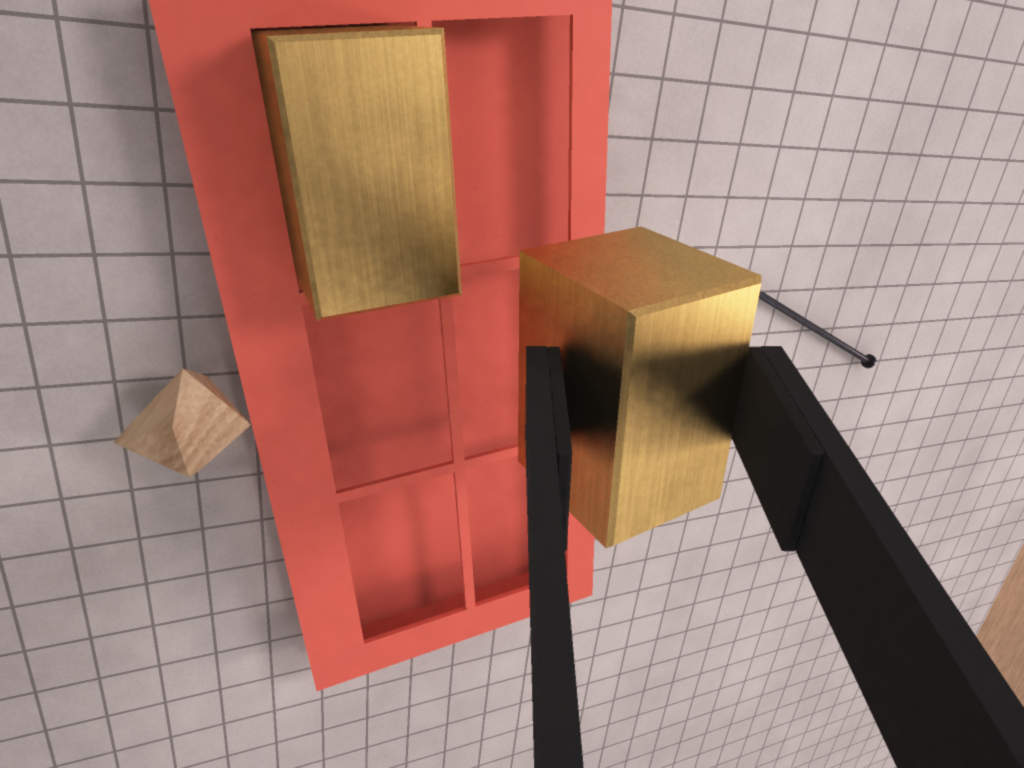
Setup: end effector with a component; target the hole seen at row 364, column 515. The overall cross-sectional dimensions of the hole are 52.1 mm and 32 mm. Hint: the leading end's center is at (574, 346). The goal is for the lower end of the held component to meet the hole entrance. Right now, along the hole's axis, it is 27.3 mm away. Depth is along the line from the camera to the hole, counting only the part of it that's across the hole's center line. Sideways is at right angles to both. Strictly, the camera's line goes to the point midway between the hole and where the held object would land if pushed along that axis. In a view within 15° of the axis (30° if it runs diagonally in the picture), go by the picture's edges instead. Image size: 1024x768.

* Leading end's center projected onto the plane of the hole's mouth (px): (525, 304)
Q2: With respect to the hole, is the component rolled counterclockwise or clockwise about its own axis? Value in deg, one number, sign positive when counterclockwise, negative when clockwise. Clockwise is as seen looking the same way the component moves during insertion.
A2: -1.0
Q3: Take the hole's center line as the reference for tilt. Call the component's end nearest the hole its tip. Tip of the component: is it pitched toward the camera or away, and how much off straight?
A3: Toward, 6.7°
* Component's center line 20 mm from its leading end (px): (631, 385)
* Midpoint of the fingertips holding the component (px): (648, 391)
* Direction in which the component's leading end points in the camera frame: [-0.51, -0.43, 0.74]
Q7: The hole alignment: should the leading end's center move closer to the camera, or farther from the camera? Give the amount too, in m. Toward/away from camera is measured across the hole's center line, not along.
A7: 0.010 m farther
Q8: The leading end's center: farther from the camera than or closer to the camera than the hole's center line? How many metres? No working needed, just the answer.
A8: 0.010 m closer
